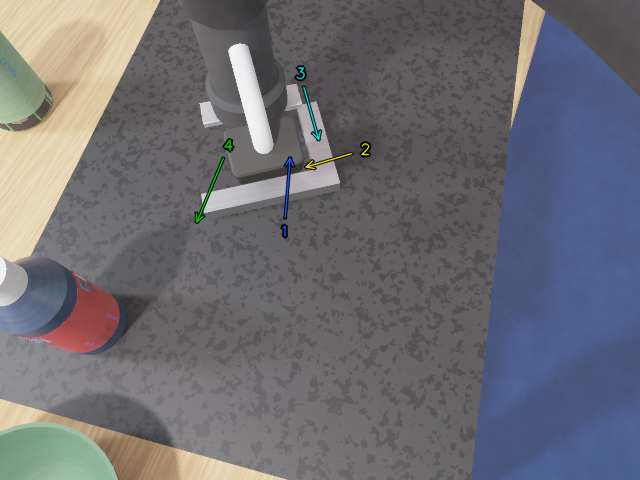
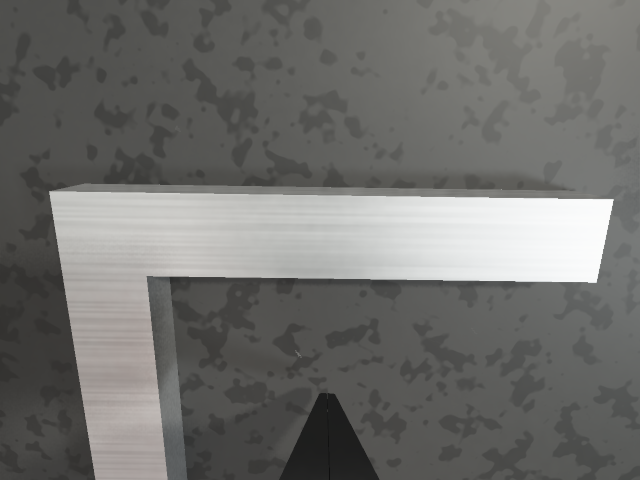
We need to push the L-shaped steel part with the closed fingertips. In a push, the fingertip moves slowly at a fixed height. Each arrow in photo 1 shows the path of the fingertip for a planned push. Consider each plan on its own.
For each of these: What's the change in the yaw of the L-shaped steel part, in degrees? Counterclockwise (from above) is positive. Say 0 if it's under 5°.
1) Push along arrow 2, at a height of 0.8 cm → 0
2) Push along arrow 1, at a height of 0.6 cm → 0
